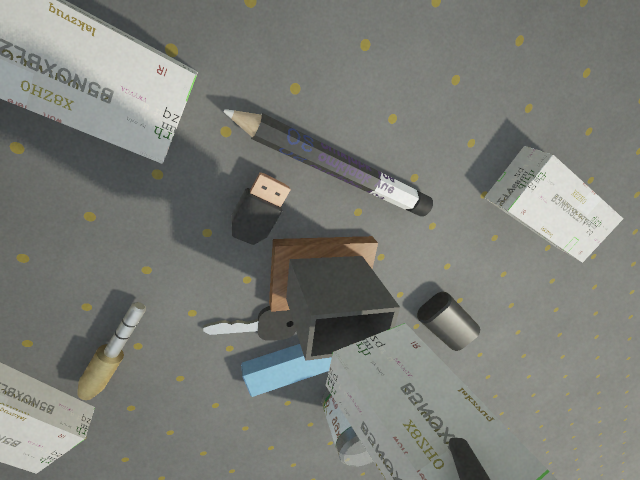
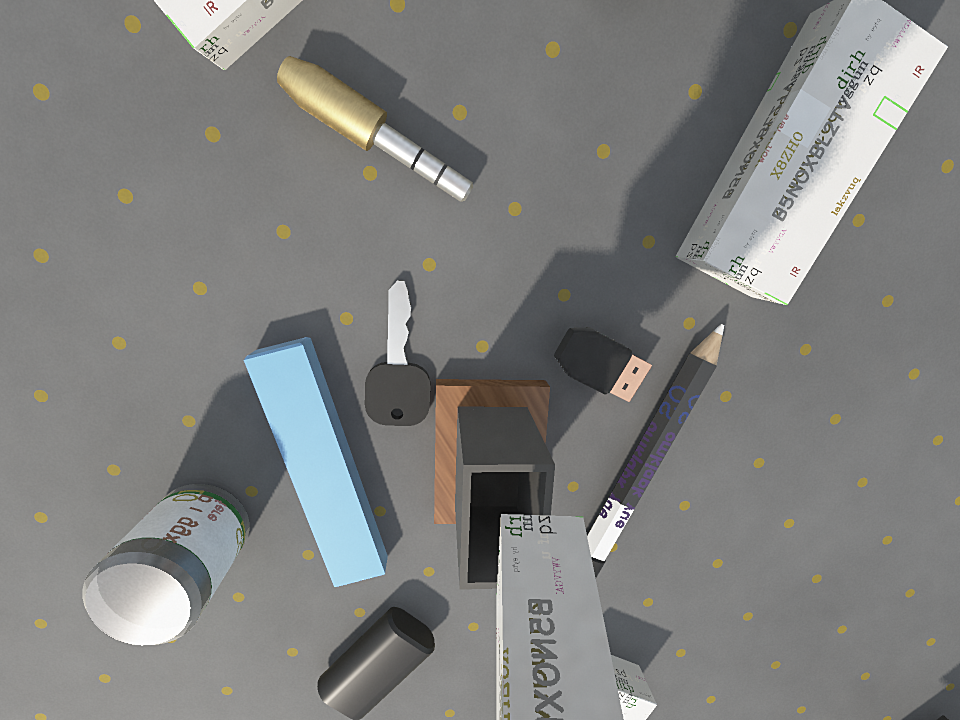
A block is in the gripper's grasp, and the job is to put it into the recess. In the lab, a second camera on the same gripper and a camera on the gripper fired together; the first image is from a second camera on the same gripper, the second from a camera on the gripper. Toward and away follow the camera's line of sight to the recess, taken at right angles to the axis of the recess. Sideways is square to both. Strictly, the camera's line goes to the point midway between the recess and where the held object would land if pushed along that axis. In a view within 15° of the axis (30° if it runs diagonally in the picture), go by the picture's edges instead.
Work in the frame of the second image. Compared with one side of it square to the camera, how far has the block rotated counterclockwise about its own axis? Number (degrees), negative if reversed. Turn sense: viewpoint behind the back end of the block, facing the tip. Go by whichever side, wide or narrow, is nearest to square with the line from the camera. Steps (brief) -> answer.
Across its tip, its midline runs from (498, 560) to (574, 563)
Square to the camera, that would run from (498, 563) to (574, 559)
So it's rolled about 7° clockwise
=> -7

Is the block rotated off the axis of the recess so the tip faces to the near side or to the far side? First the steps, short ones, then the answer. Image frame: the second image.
Tip at (536, 561)
20 mm back along its center line: (544, 653)
If it were straight, that would be at (557, 633)
The difference has a component of 19.2 px to the far side
At about 4.22 px/mm, that's 19.2 / 4.22 = 4.5 mm
Its back end leans asin(4.5 / 20) = 13° that way, so its tip points to the near side
=> Near side

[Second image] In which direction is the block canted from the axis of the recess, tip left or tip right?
Right
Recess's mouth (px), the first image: (352, 334)
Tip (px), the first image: (365, 352)
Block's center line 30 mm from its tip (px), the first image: (427, 431)
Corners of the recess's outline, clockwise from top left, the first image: (315, 319), (394, 311), (385, 347), (310, 356)
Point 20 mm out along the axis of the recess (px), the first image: (373, 374)
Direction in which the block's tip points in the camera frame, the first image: [-0.49, -0.52, 0.70]
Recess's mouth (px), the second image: (505, 529)
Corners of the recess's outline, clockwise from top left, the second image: (471, 472), (546, 471), (537, 581), (467, 582)
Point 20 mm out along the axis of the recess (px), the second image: (518, 585)
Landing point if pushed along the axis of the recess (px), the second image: (525, 523)
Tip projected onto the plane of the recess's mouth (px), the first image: (351, 324)

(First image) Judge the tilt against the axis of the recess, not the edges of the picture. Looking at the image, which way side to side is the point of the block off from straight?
Left

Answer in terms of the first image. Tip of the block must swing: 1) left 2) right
2
